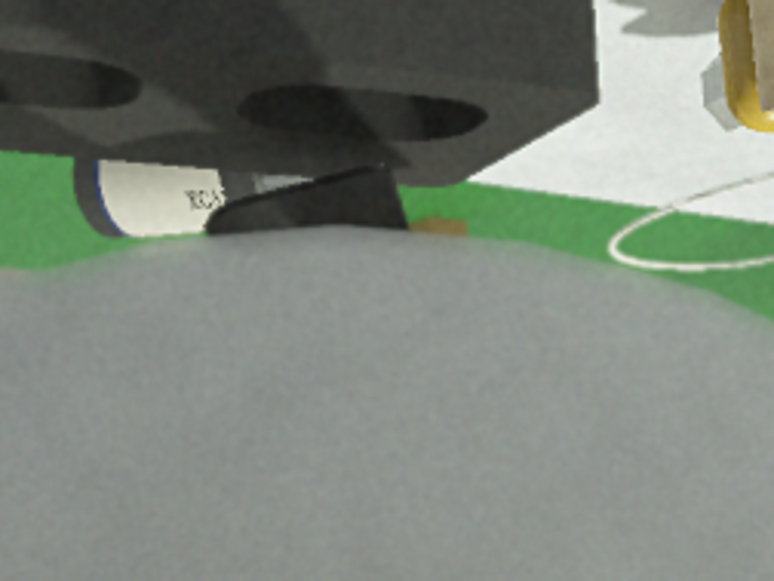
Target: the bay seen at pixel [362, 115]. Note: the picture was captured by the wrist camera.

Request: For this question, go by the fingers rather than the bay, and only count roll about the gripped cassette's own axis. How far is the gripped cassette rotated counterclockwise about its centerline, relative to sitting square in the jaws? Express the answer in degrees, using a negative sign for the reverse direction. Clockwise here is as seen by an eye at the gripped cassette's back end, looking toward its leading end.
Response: -12
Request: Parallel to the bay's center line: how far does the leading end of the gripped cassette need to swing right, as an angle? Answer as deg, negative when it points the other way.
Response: 17
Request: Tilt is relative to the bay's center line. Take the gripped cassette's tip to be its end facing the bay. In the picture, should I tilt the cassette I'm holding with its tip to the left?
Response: No
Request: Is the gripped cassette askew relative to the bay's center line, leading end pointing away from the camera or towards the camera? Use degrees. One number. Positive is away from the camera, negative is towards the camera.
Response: -6
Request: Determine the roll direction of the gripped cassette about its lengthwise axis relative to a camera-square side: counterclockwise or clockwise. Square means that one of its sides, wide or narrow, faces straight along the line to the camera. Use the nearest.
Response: clockwise
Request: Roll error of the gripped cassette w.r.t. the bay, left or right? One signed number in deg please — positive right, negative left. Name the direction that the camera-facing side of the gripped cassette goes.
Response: -6
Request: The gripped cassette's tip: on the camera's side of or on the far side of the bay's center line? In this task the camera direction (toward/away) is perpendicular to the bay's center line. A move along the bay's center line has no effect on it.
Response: far side
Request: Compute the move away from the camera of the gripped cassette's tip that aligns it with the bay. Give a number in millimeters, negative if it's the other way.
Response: -13.2
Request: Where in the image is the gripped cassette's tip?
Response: (295, 190)
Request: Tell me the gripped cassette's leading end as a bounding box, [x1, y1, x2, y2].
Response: [210, 164, 380, 215]
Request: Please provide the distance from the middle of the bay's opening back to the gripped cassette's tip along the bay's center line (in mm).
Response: 5.8 mm
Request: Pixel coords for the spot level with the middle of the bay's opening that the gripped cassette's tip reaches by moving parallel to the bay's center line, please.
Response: (297, 143)
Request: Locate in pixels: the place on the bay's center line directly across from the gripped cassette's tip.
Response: (362, 165)
